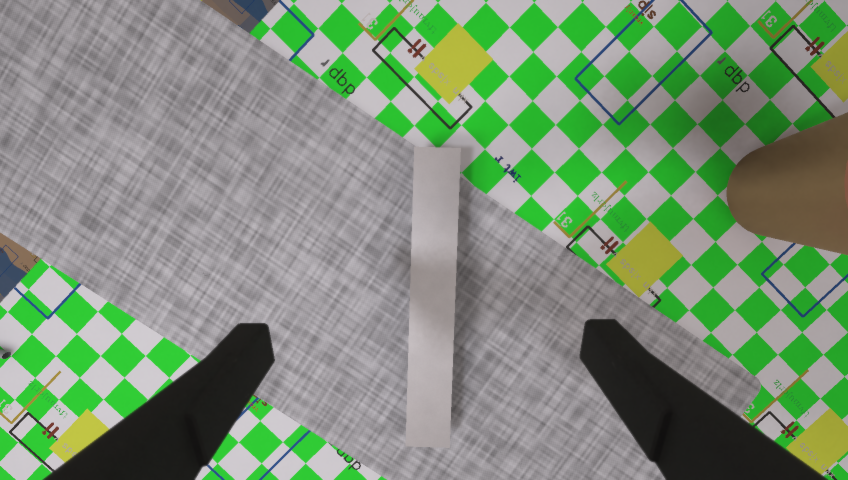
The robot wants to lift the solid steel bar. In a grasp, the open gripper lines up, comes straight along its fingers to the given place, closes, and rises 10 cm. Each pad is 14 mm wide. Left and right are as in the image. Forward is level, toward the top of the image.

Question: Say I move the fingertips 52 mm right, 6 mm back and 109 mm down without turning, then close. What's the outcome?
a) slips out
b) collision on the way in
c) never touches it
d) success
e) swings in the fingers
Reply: b

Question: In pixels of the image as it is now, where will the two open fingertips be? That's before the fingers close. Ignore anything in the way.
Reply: [423, 292] and [581, 290]
